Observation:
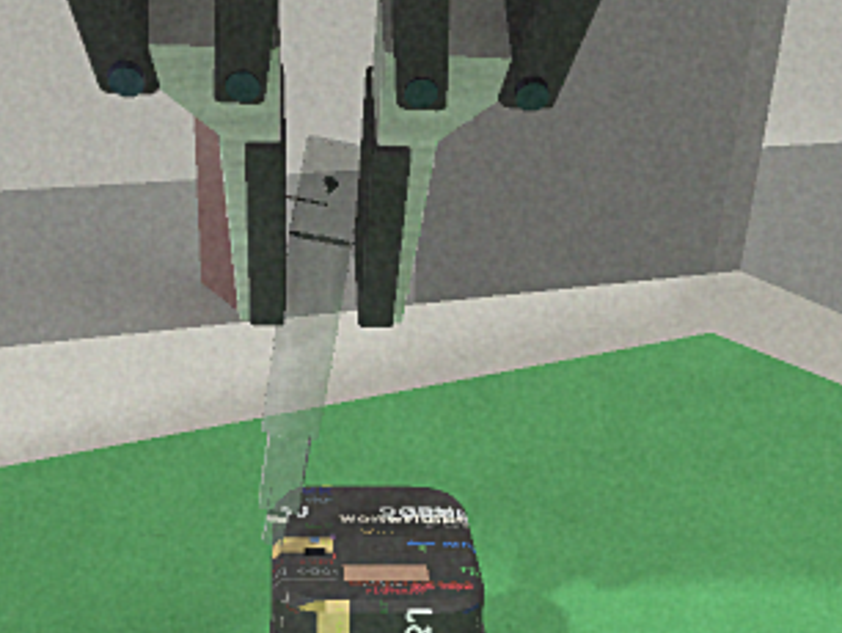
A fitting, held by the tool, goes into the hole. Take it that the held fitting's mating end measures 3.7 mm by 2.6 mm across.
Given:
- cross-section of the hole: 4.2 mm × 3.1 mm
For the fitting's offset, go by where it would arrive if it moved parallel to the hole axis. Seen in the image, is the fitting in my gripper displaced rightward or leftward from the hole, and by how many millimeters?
Leftward, 7.9 mm
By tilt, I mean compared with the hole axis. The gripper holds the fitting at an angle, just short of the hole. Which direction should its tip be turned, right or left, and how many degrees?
Right, 9 degrees
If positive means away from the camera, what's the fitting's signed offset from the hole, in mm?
-3.1 mm
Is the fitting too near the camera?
Yes
